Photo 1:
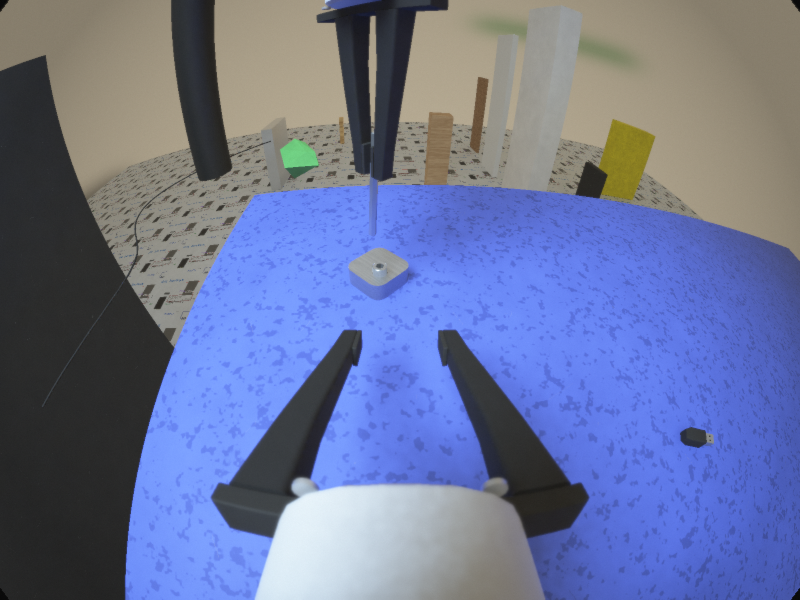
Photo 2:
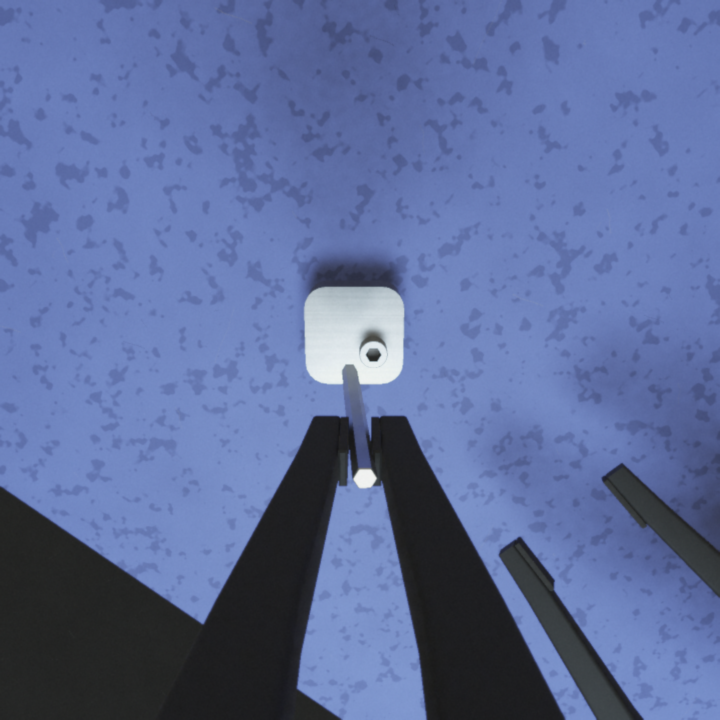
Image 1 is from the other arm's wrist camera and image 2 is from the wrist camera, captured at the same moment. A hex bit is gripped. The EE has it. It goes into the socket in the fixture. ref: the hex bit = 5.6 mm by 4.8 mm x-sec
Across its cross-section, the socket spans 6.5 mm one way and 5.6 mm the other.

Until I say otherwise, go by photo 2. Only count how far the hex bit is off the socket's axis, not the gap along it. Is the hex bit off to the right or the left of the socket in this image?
The left

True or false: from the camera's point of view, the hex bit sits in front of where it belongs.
True

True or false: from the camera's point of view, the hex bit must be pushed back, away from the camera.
True

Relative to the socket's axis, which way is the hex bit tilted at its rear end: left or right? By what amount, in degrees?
Right, 4°

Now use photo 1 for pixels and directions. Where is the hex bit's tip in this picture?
x=372, y=234

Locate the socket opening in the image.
x=379, y=265

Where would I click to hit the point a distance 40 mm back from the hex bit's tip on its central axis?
x=373, y=184

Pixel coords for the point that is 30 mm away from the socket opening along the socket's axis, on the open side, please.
x=379, y=232

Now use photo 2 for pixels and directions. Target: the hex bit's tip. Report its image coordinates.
x=349, y=370

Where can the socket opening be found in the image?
x=373, y=354

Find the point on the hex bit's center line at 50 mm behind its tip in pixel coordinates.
x=358, y=430

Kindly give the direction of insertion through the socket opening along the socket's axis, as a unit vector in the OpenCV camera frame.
[0.00, -0.30, 0.95]

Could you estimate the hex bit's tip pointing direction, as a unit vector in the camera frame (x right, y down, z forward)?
[-0.06, -0.30, 0.95]

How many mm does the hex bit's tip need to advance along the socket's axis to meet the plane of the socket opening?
23.4 mm

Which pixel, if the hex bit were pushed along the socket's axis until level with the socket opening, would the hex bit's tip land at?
x=350, y=350

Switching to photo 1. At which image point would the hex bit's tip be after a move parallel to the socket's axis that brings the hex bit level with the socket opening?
x=373, y=259

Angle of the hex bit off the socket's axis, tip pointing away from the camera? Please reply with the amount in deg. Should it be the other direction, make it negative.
2
